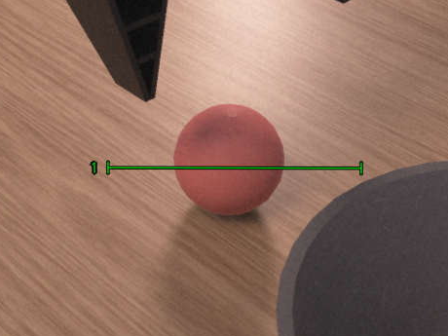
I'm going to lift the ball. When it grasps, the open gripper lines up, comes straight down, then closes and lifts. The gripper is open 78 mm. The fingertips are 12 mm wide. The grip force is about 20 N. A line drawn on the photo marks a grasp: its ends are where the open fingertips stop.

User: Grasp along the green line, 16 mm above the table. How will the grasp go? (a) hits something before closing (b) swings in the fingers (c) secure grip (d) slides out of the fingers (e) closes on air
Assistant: c
